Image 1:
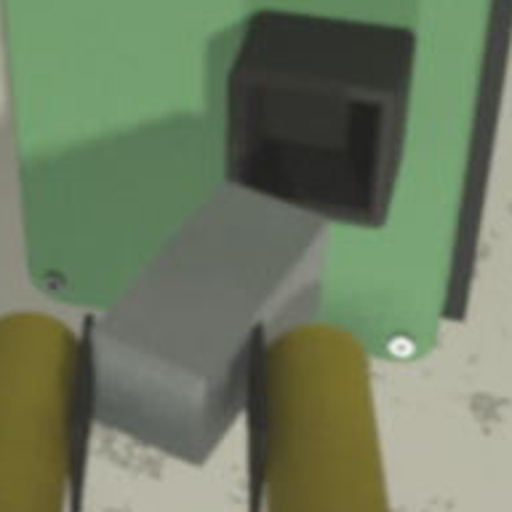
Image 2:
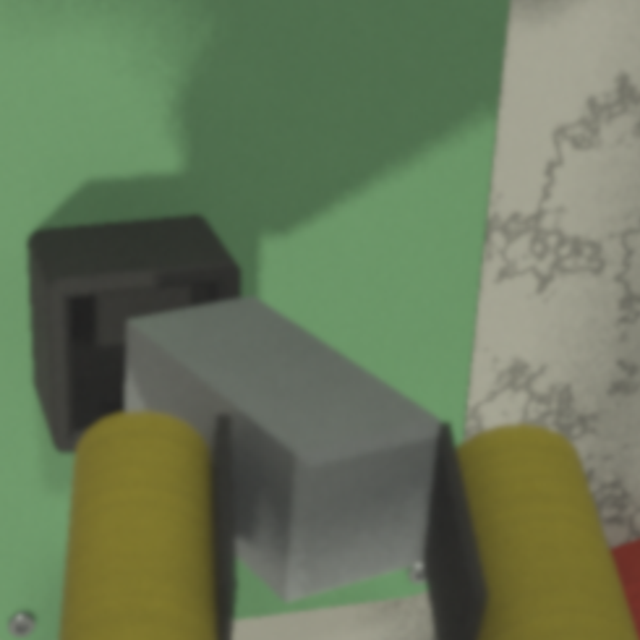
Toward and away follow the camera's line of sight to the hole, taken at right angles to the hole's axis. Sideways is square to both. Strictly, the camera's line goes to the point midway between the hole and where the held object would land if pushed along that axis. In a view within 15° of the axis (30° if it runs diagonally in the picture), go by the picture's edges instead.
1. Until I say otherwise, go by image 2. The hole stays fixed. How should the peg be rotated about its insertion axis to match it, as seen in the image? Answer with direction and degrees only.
counterclockwise 2 degrees
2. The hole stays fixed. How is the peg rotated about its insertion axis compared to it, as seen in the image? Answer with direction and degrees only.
clockwise 2 degrees
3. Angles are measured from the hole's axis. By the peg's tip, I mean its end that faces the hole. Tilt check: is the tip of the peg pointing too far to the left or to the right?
left
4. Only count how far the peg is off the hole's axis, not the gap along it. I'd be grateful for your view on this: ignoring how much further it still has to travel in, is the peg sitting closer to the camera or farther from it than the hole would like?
closer
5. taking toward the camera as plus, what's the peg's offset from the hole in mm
+4.4 mm
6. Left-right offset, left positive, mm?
-3.6 mm
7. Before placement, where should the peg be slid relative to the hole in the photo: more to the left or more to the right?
It should be slid more to the left.
